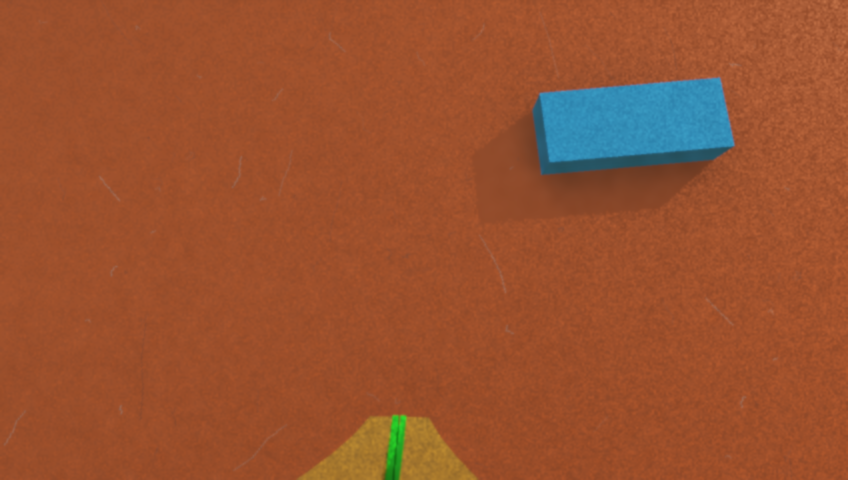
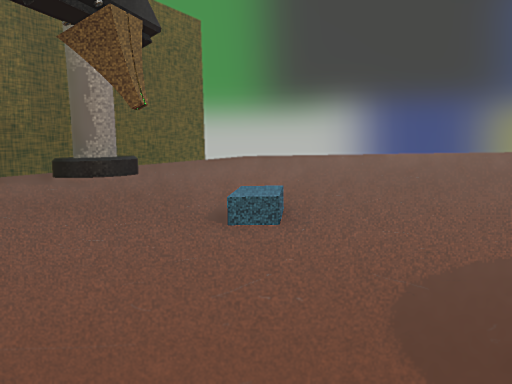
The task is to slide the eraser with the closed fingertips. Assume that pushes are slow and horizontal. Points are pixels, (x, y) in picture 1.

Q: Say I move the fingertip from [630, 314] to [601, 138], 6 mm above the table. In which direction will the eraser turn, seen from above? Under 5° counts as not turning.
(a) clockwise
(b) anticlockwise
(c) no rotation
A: a
